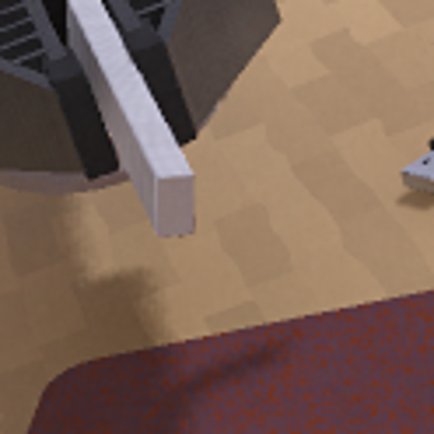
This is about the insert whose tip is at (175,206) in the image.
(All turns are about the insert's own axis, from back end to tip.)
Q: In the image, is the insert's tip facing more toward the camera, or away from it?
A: Toward
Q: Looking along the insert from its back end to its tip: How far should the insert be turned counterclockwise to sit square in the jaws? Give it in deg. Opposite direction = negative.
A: -16
